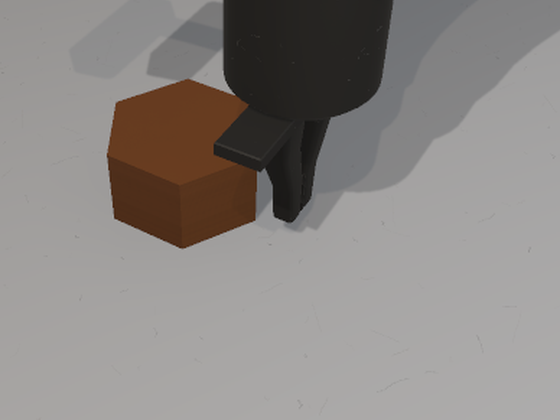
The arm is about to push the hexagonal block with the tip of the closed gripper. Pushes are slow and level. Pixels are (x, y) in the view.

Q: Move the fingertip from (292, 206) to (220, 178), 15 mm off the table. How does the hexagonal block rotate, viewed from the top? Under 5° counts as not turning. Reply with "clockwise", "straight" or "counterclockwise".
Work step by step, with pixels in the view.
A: In the view, it goes mostly left.
The center of mass is at (185, 161). Projected to the push's height, it's at (185, 166).
The push's line passes through the center of mass.
Pushing left, through the center of mass, slides it with almost no turn.
Answer: straight
